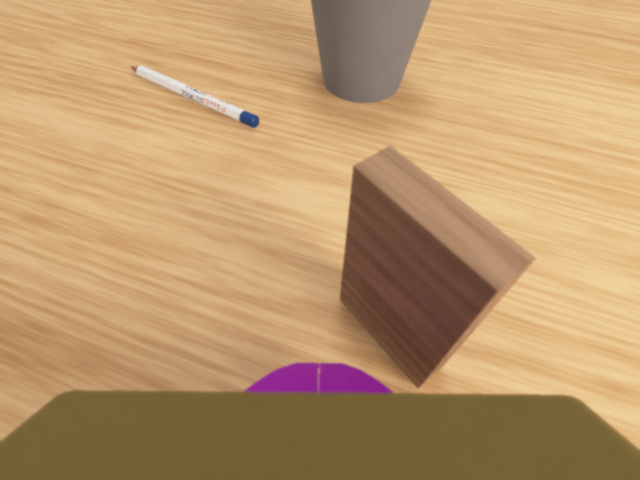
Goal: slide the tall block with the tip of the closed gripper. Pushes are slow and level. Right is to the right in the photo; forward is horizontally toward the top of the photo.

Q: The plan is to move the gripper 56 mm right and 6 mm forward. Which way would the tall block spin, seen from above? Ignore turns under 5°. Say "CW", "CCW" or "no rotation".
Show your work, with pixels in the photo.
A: The push goes from (318, 375) to (468, 358).
In the photo, it goes mostly right.
The center of mass is at (406, 285). Projected to the push's height, it's at (393, 319).
The push's line passes below the center of mass.
Pushing right, below the center of mass, turns it counterclockwise.
Answer: CCW
